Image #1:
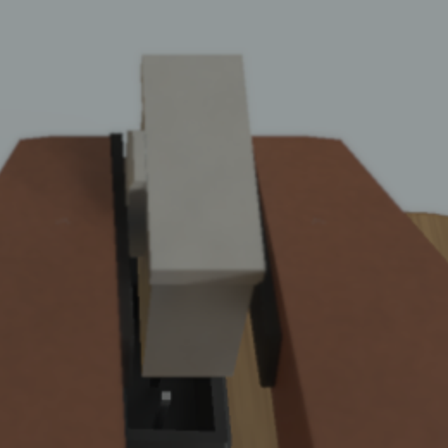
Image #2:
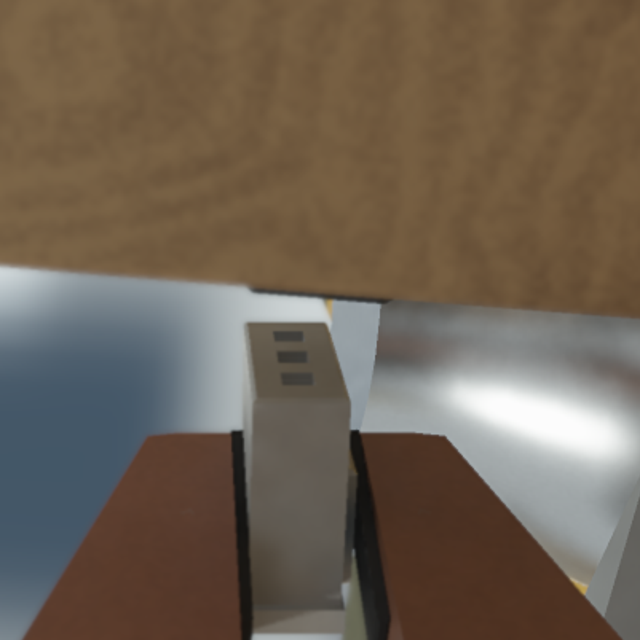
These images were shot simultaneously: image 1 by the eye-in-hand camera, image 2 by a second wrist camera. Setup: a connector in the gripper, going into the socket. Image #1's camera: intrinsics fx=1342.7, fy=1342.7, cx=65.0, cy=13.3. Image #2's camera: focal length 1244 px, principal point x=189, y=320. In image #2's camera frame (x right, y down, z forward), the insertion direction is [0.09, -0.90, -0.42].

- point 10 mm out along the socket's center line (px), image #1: x=184, y=273
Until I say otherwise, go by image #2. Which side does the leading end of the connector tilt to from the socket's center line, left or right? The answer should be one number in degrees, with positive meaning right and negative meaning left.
-6
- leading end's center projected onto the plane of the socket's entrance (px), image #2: x=307, y=247
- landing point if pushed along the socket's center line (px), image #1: x=165, y=340
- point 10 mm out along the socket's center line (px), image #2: x=290, y=372
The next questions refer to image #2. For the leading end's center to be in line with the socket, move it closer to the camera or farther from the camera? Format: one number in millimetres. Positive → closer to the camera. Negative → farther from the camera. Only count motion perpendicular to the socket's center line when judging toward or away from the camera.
0.0
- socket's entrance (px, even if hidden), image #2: x=307, y=247
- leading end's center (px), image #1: x=181, y=283
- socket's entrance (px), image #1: x=165, y=340
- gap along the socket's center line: 8.7 mm
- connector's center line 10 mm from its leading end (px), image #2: x=289, y=478
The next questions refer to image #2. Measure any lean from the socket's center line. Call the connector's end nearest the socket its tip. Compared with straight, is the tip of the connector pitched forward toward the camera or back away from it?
The tip is pitched back away from the camera.
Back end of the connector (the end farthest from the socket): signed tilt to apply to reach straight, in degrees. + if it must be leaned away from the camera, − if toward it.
4°
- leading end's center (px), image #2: x=293, y=356
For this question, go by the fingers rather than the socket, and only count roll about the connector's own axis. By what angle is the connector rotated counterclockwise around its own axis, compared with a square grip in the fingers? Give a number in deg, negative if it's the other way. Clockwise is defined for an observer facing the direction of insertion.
0
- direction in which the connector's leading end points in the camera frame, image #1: [0.00, 0.63, 0.78]
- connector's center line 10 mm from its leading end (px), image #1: x=190, y=217
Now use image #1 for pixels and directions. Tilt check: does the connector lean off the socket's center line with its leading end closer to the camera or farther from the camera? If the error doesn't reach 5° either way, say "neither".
farther
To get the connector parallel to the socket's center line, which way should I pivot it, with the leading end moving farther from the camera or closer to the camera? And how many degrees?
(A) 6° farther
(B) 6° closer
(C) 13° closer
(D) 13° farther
B
